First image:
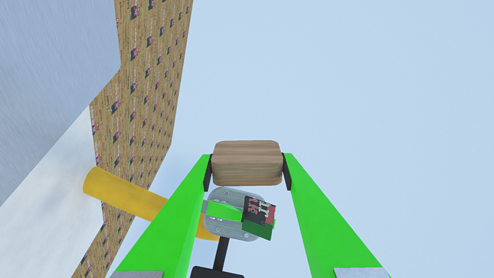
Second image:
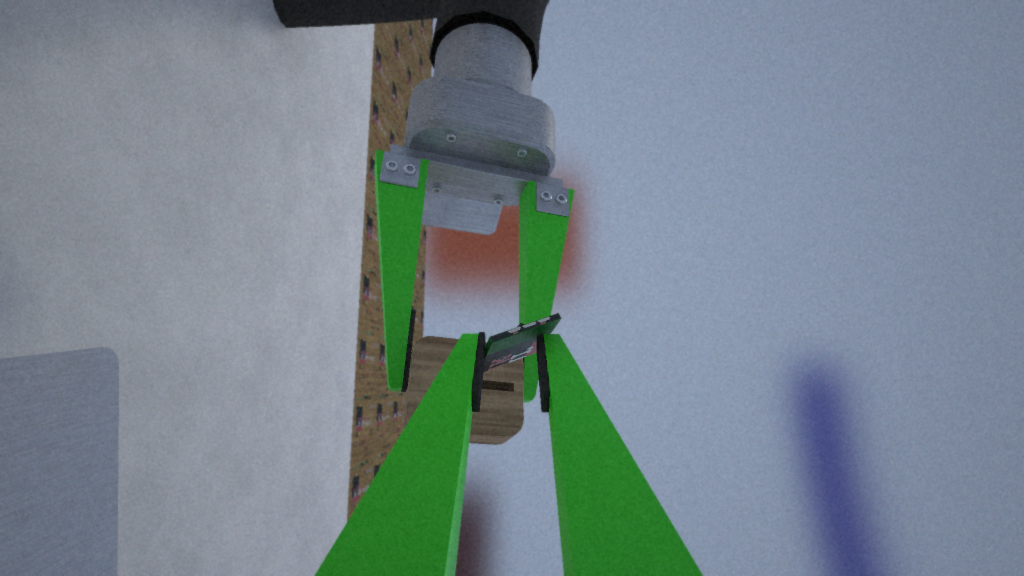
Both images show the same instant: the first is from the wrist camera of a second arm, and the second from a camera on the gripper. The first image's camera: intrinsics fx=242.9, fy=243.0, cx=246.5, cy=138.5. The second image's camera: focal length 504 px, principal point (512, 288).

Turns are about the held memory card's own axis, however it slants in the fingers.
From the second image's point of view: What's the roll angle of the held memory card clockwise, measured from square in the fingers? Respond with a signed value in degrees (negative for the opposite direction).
-24
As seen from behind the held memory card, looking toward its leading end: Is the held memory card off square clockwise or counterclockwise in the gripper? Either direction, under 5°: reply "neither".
Counterclockwise
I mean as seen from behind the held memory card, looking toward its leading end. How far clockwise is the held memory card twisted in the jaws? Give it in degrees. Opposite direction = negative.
-24
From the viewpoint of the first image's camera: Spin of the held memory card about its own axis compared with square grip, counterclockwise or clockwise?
Clockwise
